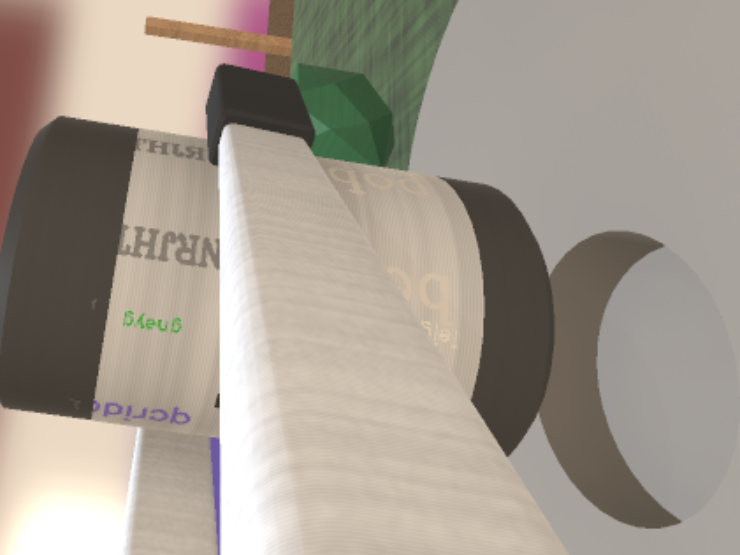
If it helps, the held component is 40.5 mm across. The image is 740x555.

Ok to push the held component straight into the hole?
Not yet. Move the held component 4 mm toward the bottom of the picture and 2 mm further from the camera. Then slide it straight in.
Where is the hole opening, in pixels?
(613, 368)
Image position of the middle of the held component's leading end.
(474, 321)
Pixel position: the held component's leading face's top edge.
(479, 199)
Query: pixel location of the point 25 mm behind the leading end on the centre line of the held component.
(309, 296)
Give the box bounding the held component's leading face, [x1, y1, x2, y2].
[419, 198, 553, 456]
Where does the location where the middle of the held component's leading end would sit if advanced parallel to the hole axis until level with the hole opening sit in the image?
(624, 341)
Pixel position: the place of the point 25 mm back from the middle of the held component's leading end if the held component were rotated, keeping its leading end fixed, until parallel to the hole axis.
(308, 298)
